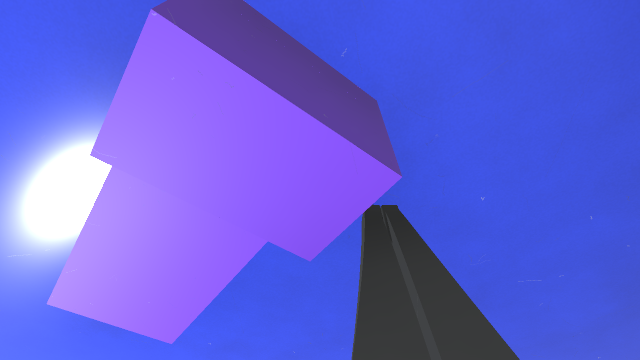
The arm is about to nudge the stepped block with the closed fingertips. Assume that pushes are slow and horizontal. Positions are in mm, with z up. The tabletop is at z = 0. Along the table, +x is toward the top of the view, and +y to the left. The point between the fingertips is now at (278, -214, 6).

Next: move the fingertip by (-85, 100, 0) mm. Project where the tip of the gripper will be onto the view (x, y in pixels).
(159, 344)

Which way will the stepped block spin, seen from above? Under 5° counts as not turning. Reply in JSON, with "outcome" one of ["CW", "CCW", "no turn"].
{"outcome": "no turn"}

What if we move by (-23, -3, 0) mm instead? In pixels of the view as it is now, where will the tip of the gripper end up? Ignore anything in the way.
(380, 259)
